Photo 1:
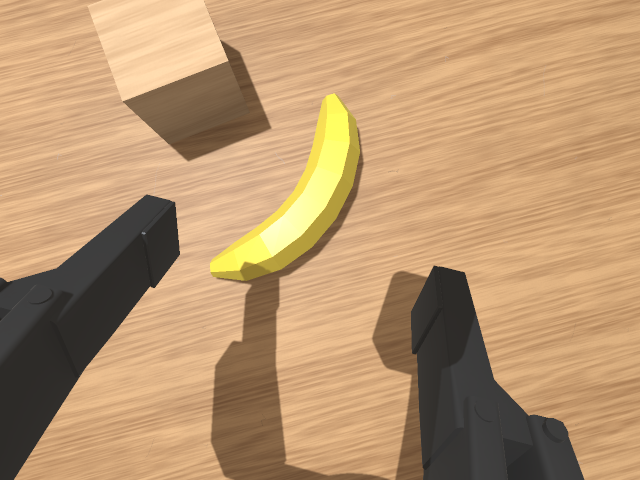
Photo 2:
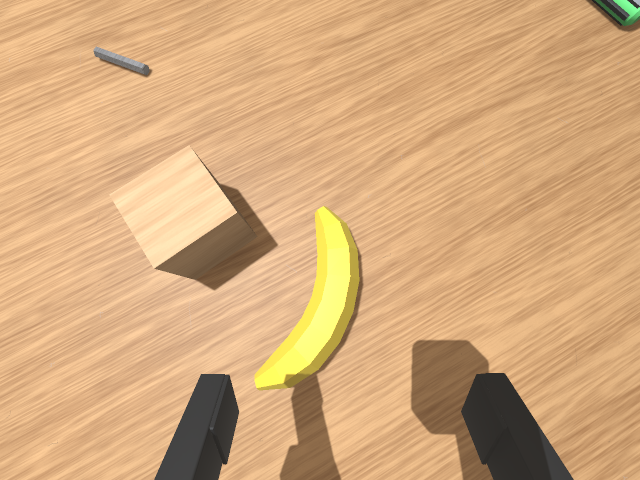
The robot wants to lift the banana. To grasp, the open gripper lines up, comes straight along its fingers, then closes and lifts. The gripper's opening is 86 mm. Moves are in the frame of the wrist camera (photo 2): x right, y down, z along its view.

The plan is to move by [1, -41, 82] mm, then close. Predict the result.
It's held firmly, and lifts cleanly.

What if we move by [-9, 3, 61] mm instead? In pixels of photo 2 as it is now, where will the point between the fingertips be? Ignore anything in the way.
[323, 344]

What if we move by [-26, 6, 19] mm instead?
[285, 384]
